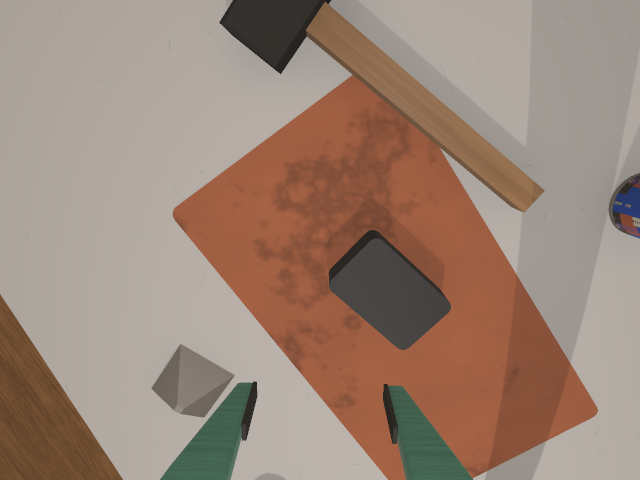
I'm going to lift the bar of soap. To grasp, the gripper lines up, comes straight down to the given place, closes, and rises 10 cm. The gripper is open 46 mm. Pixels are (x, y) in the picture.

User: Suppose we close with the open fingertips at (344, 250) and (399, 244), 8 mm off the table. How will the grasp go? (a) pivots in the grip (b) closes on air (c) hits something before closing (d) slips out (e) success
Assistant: d
